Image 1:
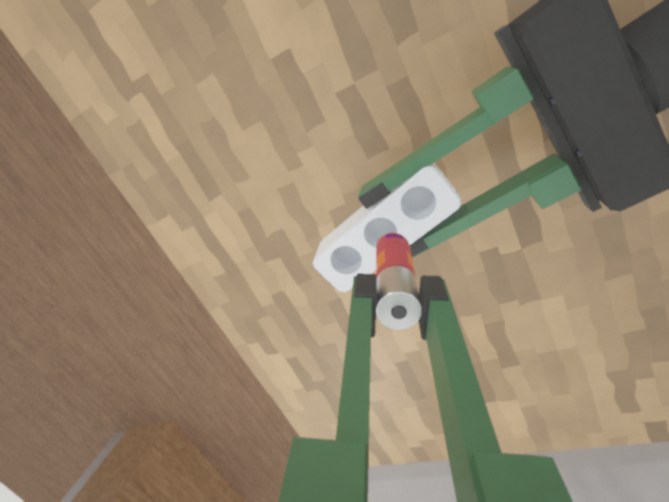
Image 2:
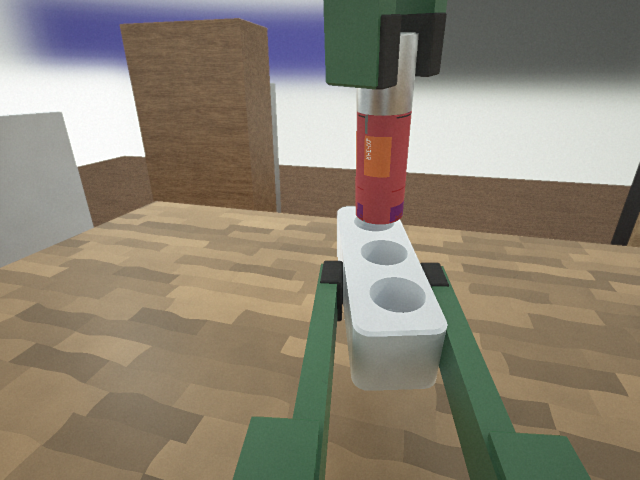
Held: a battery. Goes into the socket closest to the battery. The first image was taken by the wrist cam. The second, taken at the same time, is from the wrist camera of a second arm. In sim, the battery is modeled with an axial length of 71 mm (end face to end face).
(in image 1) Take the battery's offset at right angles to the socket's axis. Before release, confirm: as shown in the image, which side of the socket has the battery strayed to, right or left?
Right
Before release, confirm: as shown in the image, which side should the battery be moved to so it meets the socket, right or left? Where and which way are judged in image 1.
Left
